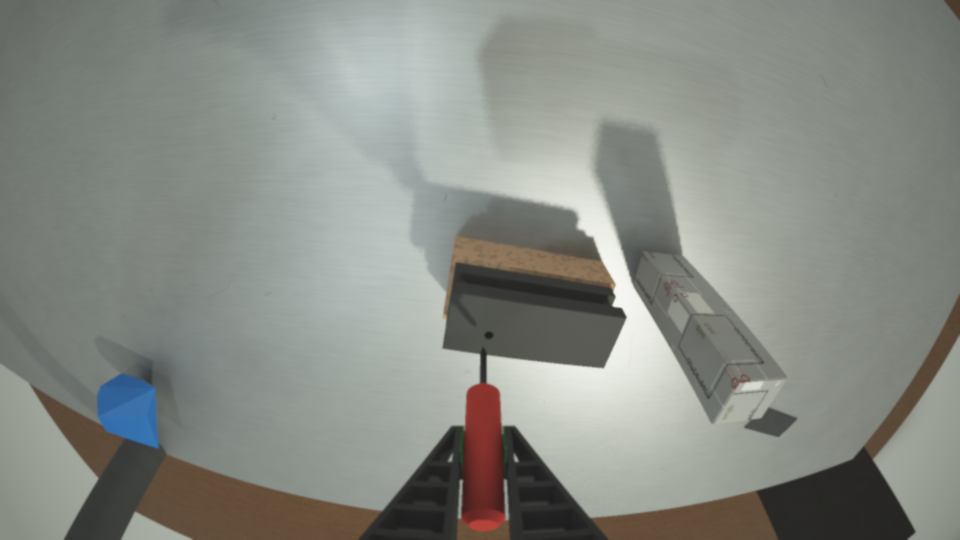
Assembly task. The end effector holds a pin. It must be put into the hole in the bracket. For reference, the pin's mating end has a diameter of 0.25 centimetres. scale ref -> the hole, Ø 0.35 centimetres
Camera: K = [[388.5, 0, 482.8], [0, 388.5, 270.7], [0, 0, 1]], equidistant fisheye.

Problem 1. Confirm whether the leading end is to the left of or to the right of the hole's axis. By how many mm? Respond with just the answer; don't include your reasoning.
Left, 2 mm
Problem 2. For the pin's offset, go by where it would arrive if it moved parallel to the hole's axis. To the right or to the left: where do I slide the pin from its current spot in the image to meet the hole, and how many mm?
To the right, 2 mm
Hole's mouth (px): (488, 335)
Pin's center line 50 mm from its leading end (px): (483, 460)
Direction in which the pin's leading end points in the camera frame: [0.00, -0.47, 0.88]
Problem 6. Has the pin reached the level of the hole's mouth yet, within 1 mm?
No
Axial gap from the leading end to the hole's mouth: 7 mm
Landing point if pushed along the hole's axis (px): (483, 335)
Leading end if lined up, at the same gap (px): (489, 346)
